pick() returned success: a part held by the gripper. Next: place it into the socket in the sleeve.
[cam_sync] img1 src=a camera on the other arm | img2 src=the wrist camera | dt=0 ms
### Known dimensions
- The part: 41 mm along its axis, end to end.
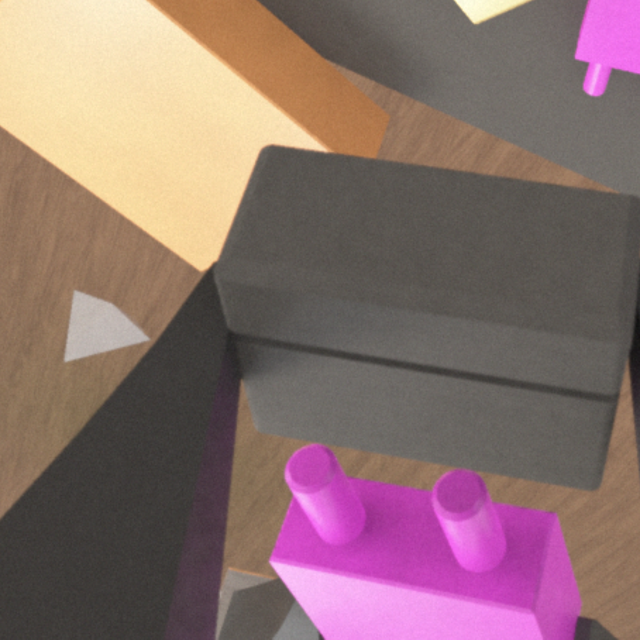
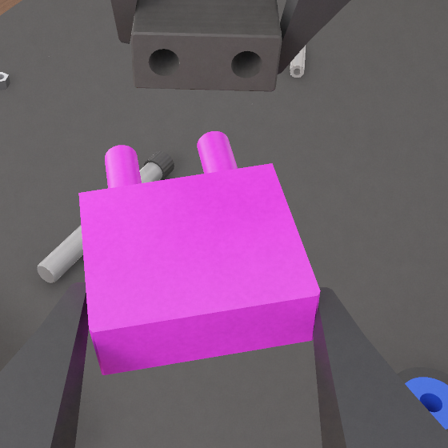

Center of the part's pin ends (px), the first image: (382, 478)
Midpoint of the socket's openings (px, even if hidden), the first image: (437, 395)
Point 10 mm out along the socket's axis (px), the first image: (438, 449)
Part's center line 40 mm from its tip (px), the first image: (454, 623)
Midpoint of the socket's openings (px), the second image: (205, 63)
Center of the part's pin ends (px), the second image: (166, 148)
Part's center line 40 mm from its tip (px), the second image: (206, 333)
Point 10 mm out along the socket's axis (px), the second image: (204, 92)
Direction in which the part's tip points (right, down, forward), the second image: [-0.15, -0.72, 0.68]
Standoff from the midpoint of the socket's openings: 23.9 mm
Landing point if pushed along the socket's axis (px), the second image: (172, 73)
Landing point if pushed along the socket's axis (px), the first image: (369, 357)

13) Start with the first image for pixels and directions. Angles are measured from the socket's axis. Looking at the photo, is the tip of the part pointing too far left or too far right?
It's pointing too far left.

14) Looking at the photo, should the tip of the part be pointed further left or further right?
It should be pointed further right.

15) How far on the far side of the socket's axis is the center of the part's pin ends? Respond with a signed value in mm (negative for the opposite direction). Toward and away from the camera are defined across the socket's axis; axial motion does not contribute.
4.2

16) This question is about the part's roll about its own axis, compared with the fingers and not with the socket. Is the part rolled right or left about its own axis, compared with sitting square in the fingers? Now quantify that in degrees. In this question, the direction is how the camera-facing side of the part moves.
Left, 3°

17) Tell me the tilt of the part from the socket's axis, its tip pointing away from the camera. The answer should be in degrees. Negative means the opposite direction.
2

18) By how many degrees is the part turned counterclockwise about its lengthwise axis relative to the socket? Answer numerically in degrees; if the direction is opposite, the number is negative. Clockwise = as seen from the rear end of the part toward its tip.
4

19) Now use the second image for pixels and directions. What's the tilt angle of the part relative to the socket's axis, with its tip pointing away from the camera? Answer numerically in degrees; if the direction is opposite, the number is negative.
0
